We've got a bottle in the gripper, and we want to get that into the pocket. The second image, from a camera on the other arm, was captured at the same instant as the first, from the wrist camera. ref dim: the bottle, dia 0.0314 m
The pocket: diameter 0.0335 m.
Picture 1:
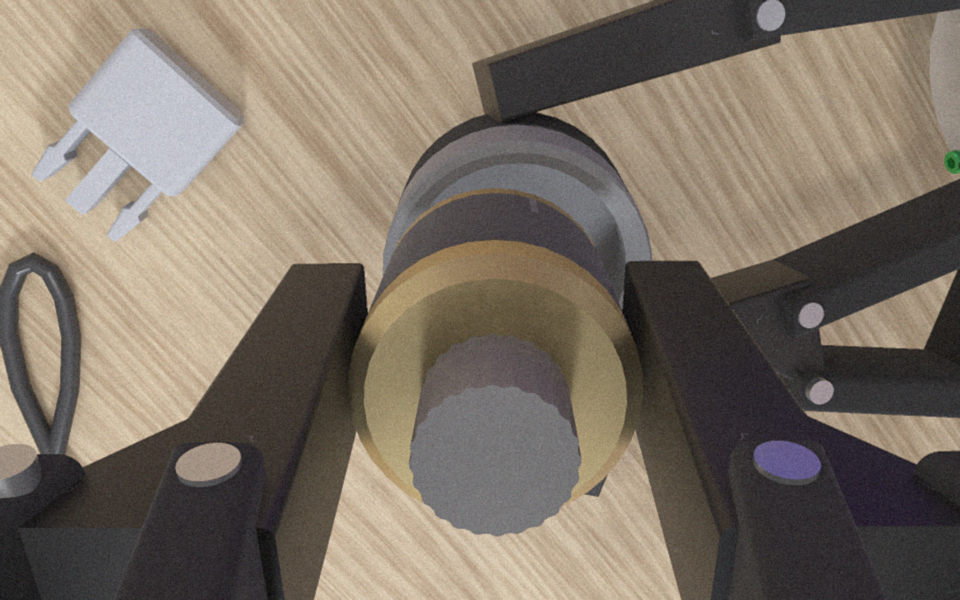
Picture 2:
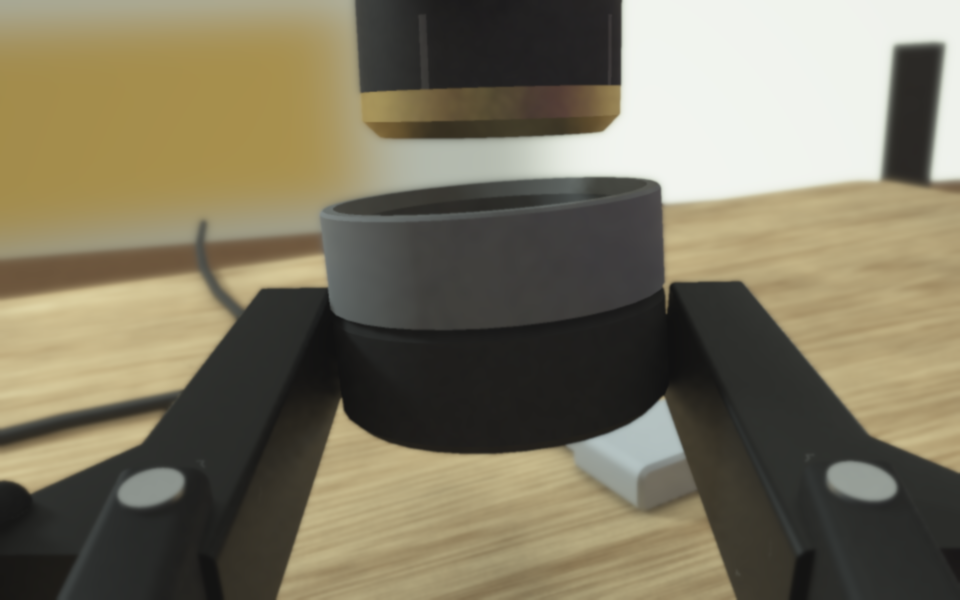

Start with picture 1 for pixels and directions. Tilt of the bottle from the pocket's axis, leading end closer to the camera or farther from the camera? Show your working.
If it were straight, the bottle would be seen about 22° from end-on
It's seen about 19° from end-on
Its rear end leans 22 - 19 = 3° closer to the camera, so its leading end points farther from the camera
Answer: Farther
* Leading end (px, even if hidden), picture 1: [495, 293]
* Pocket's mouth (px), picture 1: [517, 275]
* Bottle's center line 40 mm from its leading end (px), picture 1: [494, 425]
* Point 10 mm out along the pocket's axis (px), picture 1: [518, 301]
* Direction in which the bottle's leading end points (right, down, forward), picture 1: [0.02, -0.34, 0.94]
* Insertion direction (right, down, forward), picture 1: [0.02, -0.39, 0.92]
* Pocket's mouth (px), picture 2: [489, 193]
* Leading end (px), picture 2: [491, 134]
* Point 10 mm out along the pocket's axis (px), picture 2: [482, 109]
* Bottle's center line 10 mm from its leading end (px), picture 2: [489, 49]
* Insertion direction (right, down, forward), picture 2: [0.08, 0.97, 0.21]
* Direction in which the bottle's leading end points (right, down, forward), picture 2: [0.03, 0.97, 0.23]
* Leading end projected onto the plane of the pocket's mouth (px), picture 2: [495, 191]
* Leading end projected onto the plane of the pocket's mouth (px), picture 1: [495, 275]
